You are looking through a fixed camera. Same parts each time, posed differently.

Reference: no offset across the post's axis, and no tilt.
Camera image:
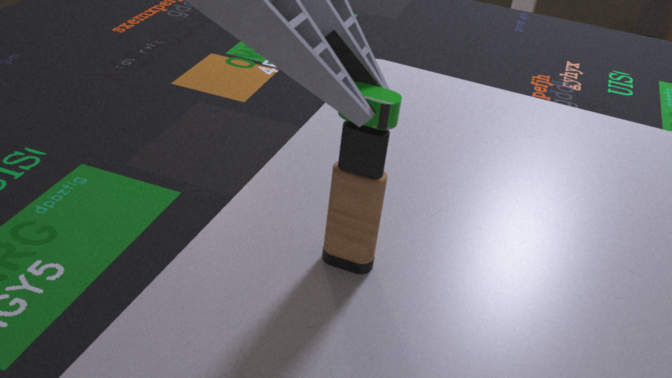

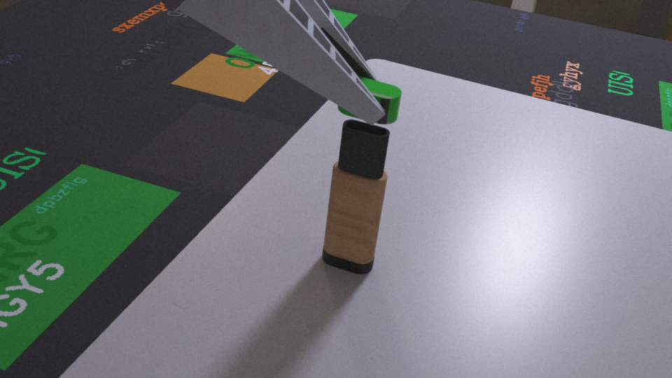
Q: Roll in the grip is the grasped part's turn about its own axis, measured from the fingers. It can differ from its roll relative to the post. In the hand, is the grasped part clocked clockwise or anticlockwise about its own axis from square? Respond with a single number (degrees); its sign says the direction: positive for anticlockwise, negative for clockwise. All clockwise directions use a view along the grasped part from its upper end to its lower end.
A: -21.7

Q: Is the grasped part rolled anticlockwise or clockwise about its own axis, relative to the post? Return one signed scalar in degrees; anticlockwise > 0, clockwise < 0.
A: 0.0

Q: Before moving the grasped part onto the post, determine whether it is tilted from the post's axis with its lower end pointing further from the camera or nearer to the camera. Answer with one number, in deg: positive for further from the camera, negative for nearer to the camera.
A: +0.6

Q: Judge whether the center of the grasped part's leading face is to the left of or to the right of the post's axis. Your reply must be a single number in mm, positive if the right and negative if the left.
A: -0.4

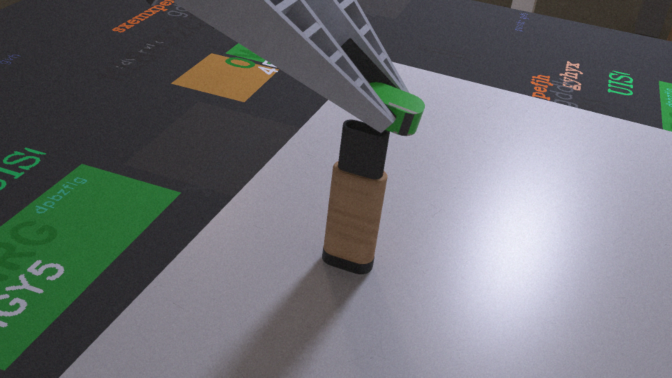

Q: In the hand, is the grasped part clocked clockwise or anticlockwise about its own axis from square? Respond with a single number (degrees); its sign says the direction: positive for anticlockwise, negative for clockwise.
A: +3.9

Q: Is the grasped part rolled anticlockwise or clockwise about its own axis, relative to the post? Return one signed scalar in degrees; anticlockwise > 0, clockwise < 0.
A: +3.3

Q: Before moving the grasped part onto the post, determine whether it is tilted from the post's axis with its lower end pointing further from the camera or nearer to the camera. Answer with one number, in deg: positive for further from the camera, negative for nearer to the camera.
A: +8.8

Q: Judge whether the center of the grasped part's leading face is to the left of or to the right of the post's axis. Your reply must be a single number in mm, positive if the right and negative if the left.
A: +8.7

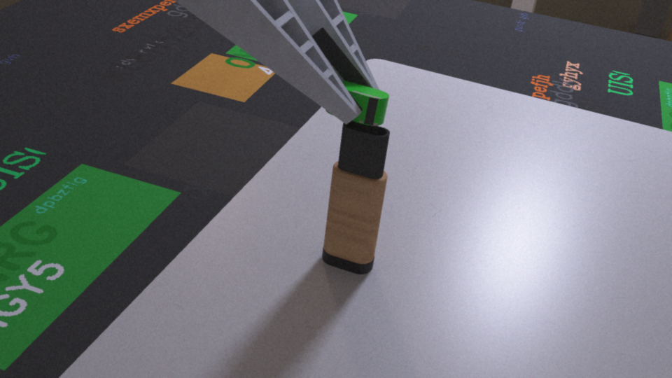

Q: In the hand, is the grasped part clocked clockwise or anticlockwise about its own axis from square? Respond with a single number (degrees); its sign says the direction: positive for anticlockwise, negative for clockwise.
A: -0.1

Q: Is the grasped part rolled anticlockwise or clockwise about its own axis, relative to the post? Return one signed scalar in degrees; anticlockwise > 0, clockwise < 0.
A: 0.0

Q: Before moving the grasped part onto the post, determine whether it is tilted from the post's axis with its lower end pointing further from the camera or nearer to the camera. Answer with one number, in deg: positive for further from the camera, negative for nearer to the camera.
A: -9.7

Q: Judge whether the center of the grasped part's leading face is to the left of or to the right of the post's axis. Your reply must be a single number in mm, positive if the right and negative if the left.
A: -5.9

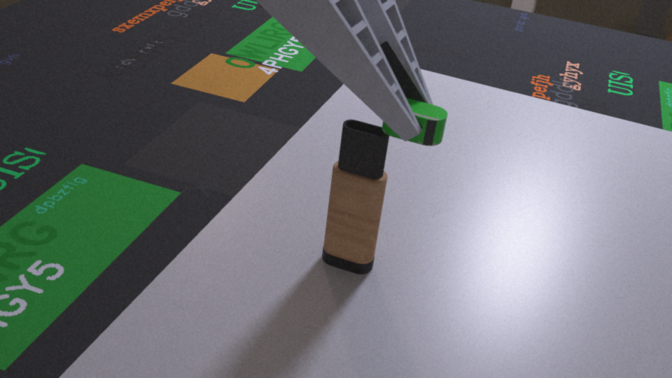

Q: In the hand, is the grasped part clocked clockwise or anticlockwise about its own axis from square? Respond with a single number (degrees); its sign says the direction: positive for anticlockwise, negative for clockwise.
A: -0.2

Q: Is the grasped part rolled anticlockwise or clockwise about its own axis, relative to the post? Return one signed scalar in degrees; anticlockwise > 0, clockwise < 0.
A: 0.0

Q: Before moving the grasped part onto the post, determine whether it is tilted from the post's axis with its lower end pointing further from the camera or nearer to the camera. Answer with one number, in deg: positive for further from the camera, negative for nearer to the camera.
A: -0.1

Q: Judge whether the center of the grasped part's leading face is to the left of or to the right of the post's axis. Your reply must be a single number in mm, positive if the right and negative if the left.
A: +19.9

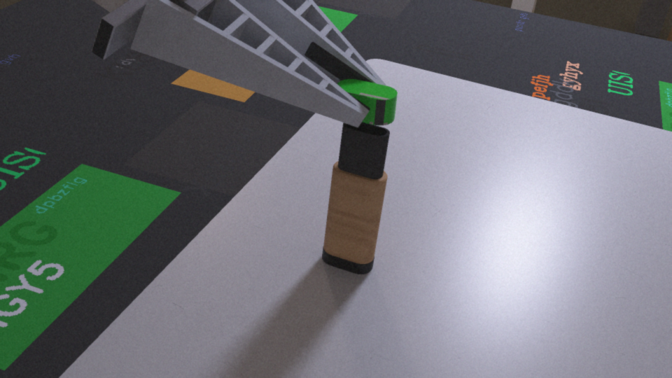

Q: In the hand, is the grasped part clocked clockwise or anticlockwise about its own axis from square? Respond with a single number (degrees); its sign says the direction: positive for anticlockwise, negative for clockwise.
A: -0.6

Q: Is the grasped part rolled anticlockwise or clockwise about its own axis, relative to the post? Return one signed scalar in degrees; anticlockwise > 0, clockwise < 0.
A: 0.0

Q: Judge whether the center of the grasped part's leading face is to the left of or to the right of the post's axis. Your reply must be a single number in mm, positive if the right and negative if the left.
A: -1.5

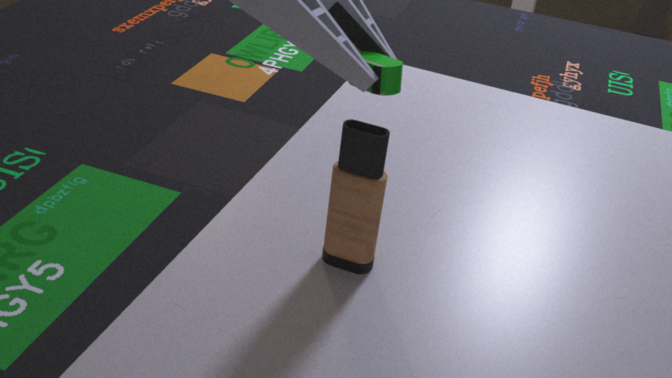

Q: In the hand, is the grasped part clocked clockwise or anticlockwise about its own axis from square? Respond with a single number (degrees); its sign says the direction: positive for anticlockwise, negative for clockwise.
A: -31.4

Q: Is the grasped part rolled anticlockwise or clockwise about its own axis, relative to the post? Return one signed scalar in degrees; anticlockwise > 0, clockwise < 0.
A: -31.4

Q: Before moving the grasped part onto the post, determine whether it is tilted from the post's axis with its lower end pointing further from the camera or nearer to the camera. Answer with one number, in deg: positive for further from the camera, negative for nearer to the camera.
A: -7.9

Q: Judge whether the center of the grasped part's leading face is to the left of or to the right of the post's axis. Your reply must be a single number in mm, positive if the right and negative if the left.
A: +0.8

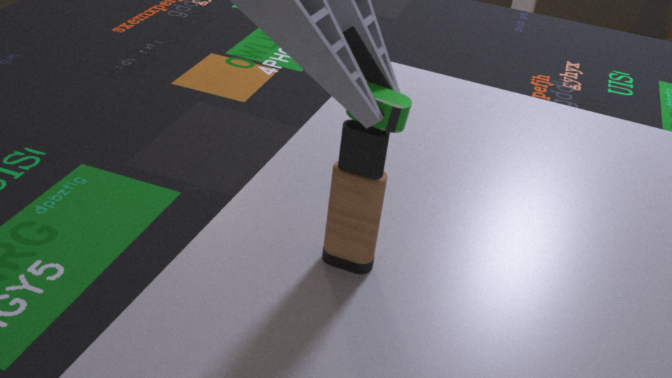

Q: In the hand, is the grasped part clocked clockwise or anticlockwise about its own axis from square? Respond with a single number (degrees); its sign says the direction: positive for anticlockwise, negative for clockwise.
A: +3.7

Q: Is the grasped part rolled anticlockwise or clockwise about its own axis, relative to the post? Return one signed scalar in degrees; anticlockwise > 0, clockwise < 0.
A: +1.8

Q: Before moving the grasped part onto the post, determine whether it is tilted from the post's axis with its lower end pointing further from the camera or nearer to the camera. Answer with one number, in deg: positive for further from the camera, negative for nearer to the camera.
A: +0.9

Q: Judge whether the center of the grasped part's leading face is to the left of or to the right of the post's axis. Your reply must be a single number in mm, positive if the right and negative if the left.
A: +3.3
